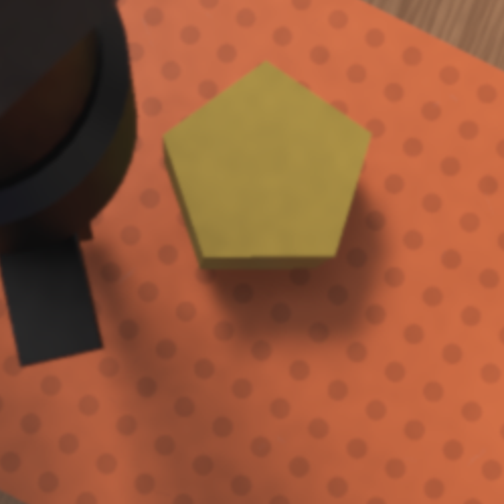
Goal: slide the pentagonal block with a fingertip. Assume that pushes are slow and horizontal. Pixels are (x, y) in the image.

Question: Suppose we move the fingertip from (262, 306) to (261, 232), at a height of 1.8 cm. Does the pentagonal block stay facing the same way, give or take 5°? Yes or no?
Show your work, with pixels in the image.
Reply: In the image, it goes mostly up.
The center of mass is at (261, 180).
The push's line passes through the center of mass.
Pushing up, through the center of mass, slides it with almost no turn.
Answer: Yes
